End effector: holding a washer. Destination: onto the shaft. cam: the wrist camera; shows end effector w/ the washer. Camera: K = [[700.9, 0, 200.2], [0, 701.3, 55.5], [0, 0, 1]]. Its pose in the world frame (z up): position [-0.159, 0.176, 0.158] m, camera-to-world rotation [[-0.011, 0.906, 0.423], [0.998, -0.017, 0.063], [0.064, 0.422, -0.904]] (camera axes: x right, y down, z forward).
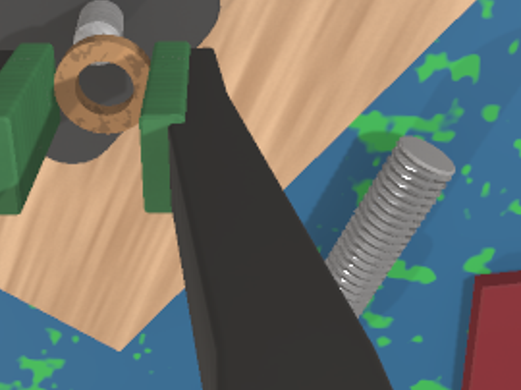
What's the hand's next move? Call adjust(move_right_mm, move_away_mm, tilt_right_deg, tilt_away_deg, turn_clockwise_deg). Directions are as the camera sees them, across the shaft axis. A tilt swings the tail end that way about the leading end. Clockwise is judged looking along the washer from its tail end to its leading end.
adjust(-2.9, -2.0, 5, 3, 0)
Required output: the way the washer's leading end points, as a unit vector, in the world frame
[0.06, 0.07, -1.00]
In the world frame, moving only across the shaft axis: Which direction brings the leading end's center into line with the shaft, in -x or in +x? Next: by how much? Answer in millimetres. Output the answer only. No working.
2 mm -x
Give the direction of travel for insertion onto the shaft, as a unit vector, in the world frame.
[0.00, 0.00, -1.00]
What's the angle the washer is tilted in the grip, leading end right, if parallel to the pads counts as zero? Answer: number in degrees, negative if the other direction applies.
0
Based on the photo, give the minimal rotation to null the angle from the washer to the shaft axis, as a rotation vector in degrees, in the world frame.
[-4, 3, 0]
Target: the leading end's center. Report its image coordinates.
[107, 79]
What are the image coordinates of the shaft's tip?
[96, 47]
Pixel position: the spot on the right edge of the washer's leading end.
[155, 88]
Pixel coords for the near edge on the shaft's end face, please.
[98, 34]
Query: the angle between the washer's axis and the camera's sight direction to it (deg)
25
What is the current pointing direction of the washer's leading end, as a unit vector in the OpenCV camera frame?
[0.01, -0.37, 0.93]
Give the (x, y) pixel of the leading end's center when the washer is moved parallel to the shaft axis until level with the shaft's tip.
[110, 58]
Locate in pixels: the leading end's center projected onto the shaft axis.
[93, 68]
